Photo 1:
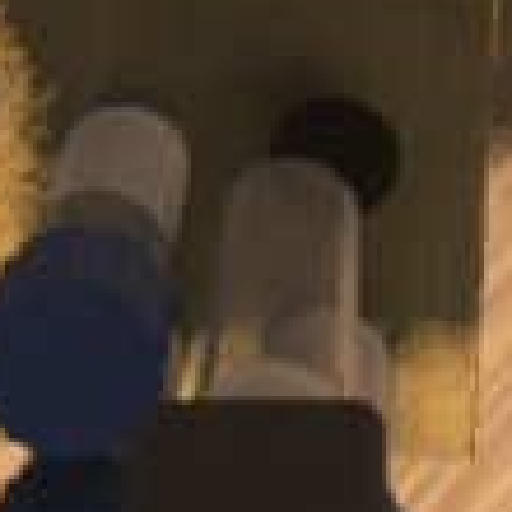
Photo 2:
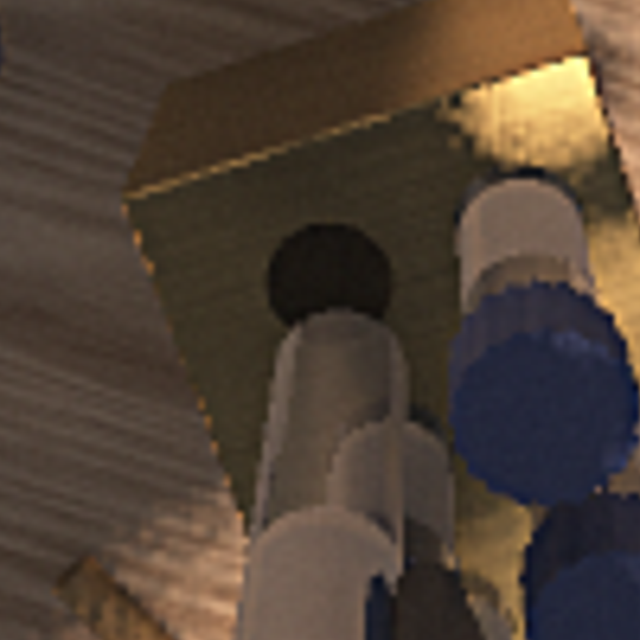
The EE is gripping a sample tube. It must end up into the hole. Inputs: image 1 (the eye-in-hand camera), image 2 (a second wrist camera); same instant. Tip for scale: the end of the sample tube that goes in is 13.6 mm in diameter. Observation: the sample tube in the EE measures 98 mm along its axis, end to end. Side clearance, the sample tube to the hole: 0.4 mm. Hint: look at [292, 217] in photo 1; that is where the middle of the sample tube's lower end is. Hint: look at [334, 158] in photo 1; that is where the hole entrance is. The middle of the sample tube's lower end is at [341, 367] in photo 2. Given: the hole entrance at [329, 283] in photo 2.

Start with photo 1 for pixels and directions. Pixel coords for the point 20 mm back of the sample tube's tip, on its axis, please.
[285, 297]

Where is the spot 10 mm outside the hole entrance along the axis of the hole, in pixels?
[332, 192]

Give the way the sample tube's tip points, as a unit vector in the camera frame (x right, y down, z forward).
[0.01, -0.25, 0.97]

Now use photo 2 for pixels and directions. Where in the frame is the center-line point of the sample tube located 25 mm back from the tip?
[332, 466]

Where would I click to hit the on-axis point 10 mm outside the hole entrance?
[326, 315]

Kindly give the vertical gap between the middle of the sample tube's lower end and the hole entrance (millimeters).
16

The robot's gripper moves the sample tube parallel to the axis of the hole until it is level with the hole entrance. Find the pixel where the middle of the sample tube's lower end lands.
[345, 314]

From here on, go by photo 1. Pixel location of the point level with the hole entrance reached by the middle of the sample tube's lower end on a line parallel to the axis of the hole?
[297, 162]

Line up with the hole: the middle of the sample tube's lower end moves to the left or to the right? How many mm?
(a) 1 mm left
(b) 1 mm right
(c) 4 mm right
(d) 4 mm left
c

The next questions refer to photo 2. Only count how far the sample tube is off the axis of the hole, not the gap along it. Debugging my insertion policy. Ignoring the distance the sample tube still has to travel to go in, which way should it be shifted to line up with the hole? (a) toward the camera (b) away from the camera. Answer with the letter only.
a

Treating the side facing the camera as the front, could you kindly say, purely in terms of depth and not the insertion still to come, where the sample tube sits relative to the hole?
Behind it
